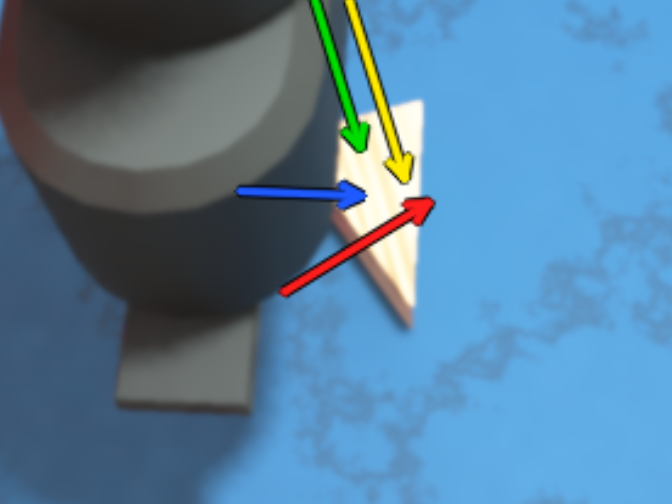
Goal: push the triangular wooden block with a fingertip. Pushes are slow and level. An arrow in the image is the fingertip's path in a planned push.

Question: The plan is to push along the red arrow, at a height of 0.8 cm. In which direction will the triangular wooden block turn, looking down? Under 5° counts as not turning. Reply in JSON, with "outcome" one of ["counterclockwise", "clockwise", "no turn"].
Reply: {"outcome": "counterclockwise"}
